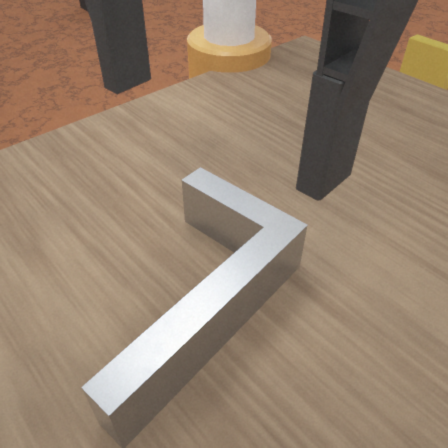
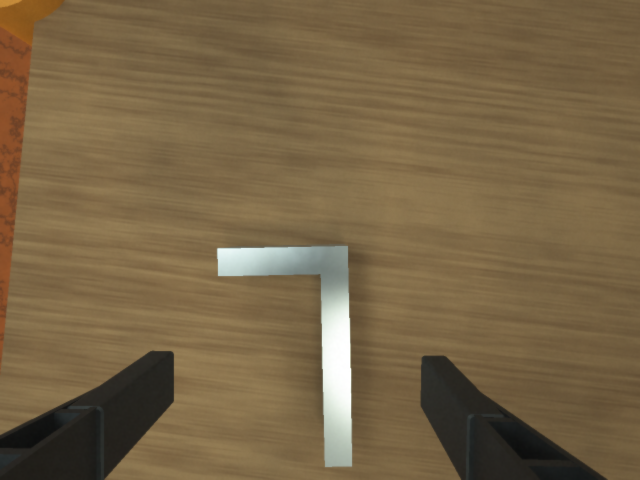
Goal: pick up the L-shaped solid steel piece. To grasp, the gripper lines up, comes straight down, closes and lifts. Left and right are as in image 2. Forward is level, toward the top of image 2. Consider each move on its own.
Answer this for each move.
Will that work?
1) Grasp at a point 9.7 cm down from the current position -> Yes
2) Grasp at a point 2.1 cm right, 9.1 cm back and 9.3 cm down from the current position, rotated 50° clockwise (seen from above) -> No
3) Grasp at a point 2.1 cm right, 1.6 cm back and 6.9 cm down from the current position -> No
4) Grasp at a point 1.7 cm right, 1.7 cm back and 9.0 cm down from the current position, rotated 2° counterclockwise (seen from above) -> Yes
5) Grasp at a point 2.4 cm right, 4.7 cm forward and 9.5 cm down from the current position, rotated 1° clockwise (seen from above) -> No
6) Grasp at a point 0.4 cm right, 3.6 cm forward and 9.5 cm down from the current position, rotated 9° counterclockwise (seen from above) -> No
